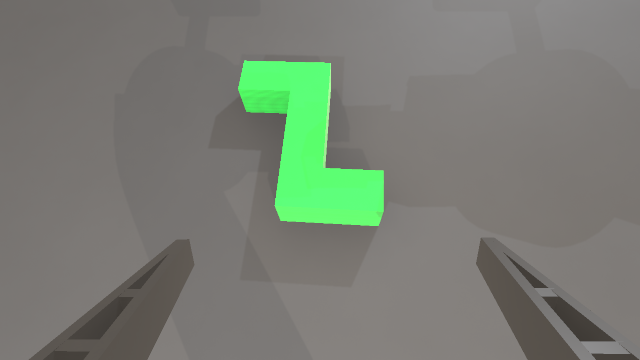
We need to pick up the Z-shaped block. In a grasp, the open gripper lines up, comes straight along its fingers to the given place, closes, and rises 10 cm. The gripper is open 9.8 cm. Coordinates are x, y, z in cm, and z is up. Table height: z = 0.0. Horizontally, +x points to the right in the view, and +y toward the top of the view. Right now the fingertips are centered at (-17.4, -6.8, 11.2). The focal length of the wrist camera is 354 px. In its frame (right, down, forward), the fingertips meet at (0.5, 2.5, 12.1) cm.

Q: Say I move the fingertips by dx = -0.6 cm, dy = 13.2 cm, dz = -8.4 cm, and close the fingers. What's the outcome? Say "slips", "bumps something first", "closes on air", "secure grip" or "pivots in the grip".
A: secure grip

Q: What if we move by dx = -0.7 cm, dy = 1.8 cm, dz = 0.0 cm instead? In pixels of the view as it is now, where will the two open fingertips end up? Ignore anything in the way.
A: (181, 205) and (449, 202)

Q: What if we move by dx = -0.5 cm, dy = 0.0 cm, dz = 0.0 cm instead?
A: (176, 252) and (462, 250)
